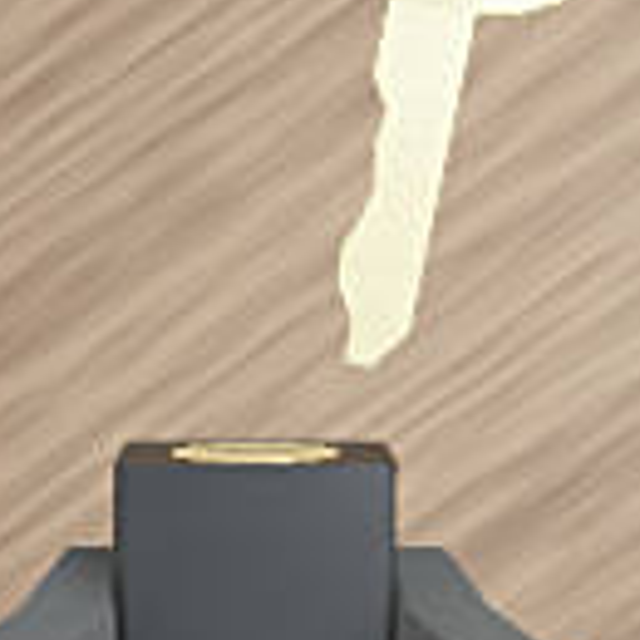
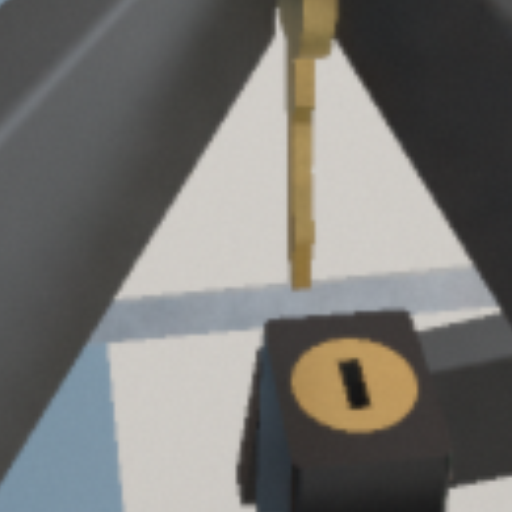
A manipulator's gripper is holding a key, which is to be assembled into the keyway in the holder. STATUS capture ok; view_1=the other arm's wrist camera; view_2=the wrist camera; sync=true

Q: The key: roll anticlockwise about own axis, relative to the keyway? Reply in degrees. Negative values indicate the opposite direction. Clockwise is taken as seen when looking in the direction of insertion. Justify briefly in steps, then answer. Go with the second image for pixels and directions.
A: Across its tip, its midline runs from x=291, y=285 to x=310, y=284
Matched to the keyway, that would run from x=291, y=286 to x=310, y=284
So it's rolled about 2° clockwise
=> -2
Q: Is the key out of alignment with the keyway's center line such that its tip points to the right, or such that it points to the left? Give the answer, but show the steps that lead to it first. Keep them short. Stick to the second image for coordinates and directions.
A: Tip at x=300, y=285
20 mm back along its center line: x=300, y=99
If it were straight, that would be at x=309, y=120
The difference has a component of 11.0 px to the left
At about 10.49 px/mm, that's 11.0 / 10.49 = 1.0 mm
Its back end leans asin(1.0 / 20) = 3° that way, so its tip points to the right
=> right
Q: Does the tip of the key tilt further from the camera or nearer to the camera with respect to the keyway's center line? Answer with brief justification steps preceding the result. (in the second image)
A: If it were straight, the key would be seen about 49° from end-on
It's seen about 60° from end-on
Its back end leans 60 - 49 = 11° further from the camera, so its tip points nearer to the camera
=> nearer
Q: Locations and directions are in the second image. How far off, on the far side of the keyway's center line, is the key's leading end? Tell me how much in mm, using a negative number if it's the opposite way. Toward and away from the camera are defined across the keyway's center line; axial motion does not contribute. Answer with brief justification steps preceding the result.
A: The second image: tip at x=300, y=285, keyway at x=354, y=384
The first image: tip at x=358, y=362, keyway at x=255, y=452
Let g be the gap along the axis, d the offset away from the second image's camera, and s the offset to the right in the second image
s ≈ -5.9 mm
In the second image it looks 8.8 mm out along the axis: 0.72 g + 0.7 d + 0.02 s = 8.8
In the first image it looks 6.6 mm out along the axis: 0.99 g - 0.03 d - 0.11 s = 6.6
Solving: g = 6.2 mm, d = 6.4 mm
=> 6.4
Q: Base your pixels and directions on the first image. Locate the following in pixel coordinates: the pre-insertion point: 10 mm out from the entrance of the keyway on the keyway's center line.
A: x=255, y=313
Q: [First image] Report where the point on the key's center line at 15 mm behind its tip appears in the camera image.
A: x=400, y=160
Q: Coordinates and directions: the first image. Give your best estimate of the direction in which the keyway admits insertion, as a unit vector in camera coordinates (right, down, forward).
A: [0.00, 0.99, 0.15]
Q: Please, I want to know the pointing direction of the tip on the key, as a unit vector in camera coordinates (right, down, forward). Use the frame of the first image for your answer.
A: [-0.20, 0.97, 0.14]
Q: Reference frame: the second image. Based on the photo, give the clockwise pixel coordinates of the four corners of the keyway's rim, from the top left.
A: x=336, y=360, x=359, y=358, x=372, y=408, x=349, y=410
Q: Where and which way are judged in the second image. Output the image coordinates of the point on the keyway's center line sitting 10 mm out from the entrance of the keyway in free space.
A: x=360, y=304
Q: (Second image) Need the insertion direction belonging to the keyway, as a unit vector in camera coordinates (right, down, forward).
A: [-0.03, 0.90, 0.44]
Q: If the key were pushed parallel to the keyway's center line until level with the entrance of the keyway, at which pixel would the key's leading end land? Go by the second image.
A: x=298, y=332
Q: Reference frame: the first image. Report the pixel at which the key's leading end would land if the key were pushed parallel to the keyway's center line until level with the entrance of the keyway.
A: x=357, y=446
